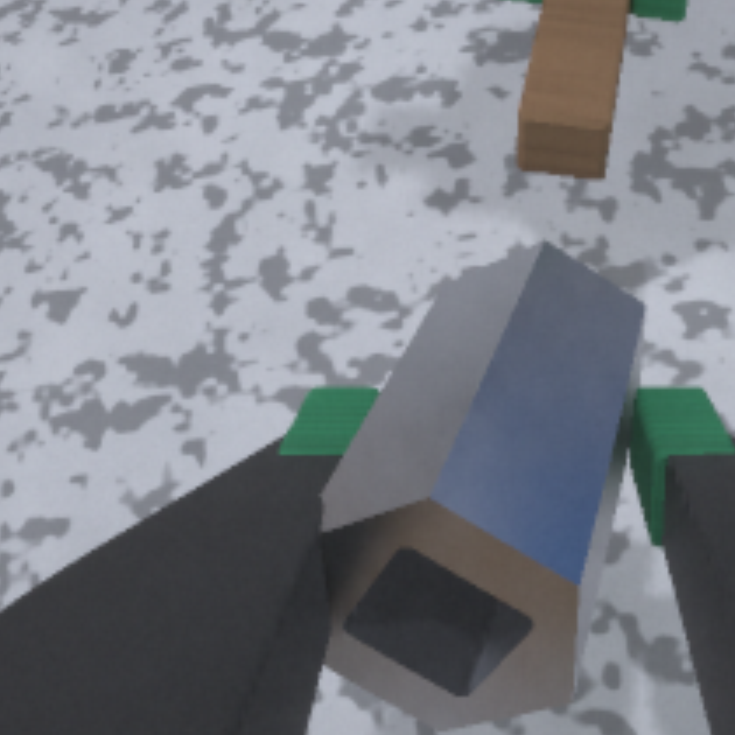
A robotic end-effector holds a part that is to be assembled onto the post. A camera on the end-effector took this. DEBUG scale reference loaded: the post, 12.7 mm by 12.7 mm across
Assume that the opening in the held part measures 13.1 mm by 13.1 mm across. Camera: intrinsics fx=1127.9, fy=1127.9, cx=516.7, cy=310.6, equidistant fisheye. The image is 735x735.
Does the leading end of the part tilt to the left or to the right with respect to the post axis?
right
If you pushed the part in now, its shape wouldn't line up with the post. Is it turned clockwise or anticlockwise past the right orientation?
It's turned clockwise past it.
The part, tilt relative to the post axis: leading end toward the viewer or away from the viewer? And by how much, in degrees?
28° away
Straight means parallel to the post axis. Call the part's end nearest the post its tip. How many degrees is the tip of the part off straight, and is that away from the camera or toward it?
28°, away from the camera
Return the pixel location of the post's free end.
[561, 151]
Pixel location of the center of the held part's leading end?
[543, 344]
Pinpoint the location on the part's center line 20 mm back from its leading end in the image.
[508, 435]
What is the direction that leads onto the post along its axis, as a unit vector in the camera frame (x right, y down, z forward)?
[0.16, -0.83, 0.54]
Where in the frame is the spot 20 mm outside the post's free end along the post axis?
[539, 268]
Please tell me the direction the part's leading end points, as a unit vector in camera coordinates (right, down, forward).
[0.20, -0.46, 0.86]
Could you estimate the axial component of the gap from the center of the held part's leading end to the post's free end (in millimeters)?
31.7
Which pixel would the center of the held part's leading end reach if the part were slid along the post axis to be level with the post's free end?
[577, 148]
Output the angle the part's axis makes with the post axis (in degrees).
29
